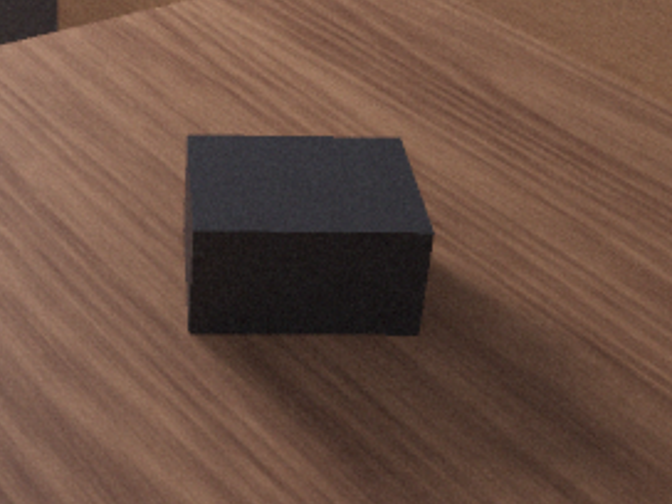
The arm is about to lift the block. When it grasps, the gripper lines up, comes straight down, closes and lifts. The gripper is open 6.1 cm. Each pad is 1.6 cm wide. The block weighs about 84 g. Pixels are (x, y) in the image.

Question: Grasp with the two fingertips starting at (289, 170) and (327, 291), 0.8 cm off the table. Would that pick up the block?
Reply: No
